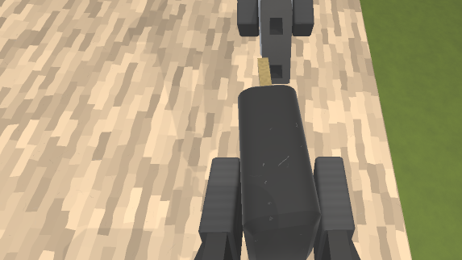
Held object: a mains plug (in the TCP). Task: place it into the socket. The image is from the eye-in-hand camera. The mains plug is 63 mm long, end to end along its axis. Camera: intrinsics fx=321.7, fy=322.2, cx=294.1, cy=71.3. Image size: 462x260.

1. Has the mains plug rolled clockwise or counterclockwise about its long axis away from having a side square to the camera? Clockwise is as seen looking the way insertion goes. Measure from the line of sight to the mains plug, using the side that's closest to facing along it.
Clockwise
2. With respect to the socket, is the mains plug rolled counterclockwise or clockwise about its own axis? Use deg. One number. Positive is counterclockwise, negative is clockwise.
0
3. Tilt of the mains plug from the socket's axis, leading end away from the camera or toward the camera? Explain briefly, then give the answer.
If it were straight, the mains plug would be seen about 43° from end-on
It's seen about 47° from end-on
Its rear end leans 47 - 43 = 4° away from the camera, so its leading end points toward the camera
Answer: Toward
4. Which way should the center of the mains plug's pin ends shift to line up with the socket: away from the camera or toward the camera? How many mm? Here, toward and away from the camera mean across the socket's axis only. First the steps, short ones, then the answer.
Leading end at (263, 82), socket at (276, 50)
Gap along the axis ≈ 3.3 mm
Pushed straight in, it lands at (263, 77)
Its miss has a component of 26.6 px away from the camera
Scale that way ≈ 1.92 px/mm
Offset = 26.6 / 1.92 = 13.9 mm
Answer: Toward, 13.9 mm
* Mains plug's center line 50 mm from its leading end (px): (277, 204)
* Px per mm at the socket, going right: 2.6
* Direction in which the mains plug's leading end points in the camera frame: [-0.15, -0.71, 0.69]
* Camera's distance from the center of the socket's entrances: 12.6 cm
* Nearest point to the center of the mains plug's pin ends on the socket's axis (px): (276, 55)
